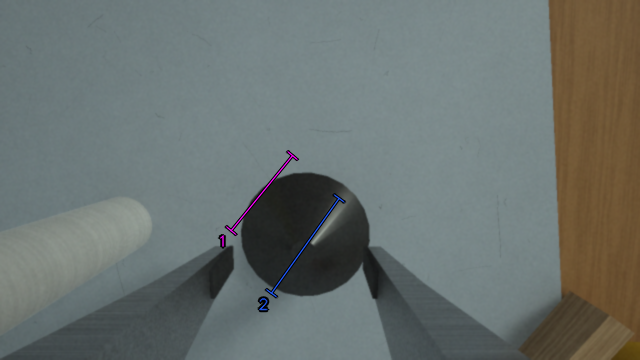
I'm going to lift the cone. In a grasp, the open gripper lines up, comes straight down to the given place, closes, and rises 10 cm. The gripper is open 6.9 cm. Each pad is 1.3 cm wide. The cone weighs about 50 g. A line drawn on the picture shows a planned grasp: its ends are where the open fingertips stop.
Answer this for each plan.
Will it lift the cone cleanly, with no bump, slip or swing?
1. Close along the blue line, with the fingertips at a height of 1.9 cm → No.
